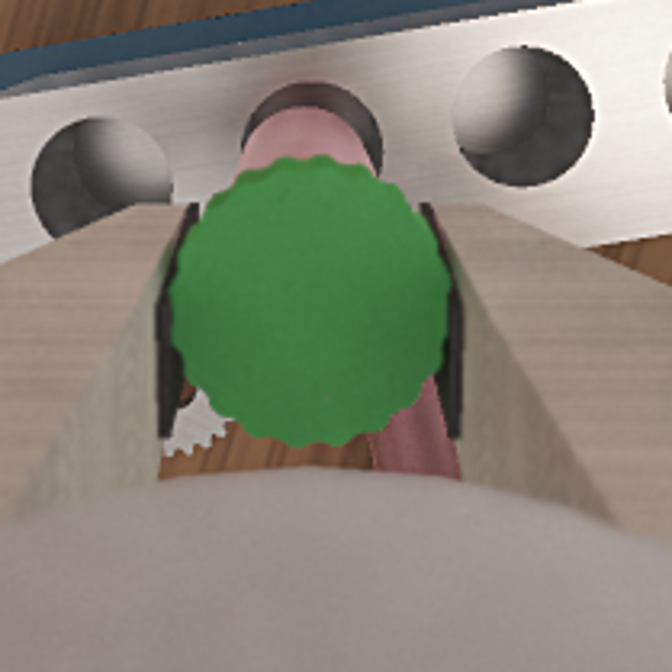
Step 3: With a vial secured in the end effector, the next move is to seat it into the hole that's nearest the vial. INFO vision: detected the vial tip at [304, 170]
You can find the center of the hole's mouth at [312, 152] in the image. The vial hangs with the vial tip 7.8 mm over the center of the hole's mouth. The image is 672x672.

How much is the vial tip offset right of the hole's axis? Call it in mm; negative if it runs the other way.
-1
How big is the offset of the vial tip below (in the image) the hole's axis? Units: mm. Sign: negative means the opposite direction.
2
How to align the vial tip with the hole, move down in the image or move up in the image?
up
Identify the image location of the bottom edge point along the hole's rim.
[312, 222]
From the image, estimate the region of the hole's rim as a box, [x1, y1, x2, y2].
[240, 81, 383, 222]
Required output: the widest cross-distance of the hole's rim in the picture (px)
143 px
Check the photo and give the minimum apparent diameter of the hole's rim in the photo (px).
140 px
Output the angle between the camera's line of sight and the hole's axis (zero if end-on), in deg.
9 deg
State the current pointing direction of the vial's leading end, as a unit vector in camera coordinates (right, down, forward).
[-0.01, -0.05, 1.00]
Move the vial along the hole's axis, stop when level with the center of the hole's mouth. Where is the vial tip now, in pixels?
[304, 163]
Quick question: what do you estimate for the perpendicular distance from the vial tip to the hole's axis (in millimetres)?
3 mm
